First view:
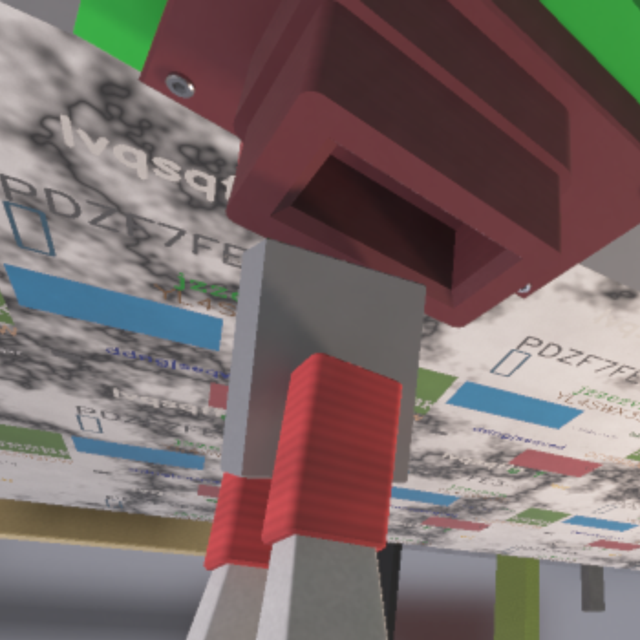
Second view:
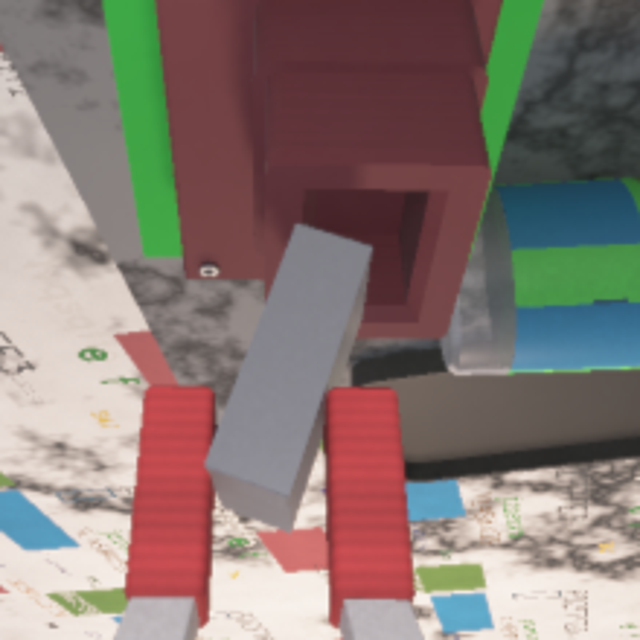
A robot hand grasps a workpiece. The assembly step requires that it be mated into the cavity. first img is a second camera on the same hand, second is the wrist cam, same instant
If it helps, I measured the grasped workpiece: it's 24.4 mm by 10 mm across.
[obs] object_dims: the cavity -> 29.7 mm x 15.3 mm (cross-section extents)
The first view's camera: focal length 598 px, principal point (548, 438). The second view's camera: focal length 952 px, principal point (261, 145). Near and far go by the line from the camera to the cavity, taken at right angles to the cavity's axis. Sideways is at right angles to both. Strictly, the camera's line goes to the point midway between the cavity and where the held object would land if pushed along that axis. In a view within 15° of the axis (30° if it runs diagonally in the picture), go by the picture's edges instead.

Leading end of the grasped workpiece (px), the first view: (339, 268)
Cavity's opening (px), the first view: (402, 238)
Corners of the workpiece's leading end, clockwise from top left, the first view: (243, 250), (266, 236), (426, 284), (395, 293)
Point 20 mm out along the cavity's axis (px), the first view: (390, 347)
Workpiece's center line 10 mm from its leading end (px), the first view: (332, 333)
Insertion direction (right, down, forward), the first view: [-0.01, -0.92, 0.39]
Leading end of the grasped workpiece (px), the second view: (332, 272)
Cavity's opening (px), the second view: (366, 262)
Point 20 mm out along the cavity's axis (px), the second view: (375, 387)
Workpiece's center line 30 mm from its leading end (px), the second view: (256, 488)
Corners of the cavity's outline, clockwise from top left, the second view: (318, 198), (432, 199), (406, 316), (309, 315)
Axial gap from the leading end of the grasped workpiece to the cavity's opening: 6 mm
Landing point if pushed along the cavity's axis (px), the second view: (330, 234)
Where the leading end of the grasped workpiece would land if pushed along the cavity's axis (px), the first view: (344, 235)

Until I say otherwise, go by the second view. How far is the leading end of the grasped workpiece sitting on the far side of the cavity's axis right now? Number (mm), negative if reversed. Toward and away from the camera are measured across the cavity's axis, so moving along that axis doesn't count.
-7

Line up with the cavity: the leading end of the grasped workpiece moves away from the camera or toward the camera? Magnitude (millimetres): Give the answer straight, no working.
Away, 7 mm

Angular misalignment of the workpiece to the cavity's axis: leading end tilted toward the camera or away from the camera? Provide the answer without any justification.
Toward

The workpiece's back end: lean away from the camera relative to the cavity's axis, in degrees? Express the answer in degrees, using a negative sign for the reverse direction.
9

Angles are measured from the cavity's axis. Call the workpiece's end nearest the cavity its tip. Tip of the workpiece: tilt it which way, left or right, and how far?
21° to the left

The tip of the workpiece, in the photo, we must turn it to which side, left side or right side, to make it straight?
left
